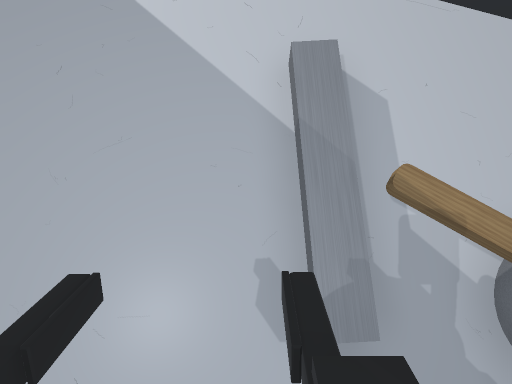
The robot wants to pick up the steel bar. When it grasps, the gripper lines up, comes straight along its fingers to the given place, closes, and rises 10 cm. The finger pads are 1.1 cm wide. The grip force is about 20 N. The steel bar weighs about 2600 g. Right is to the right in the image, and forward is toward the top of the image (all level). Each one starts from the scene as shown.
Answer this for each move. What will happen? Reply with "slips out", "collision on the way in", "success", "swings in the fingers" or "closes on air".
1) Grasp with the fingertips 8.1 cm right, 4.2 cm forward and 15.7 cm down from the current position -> swings in the fingers
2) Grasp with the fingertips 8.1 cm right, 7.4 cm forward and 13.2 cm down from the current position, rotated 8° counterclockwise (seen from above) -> collision on the way in
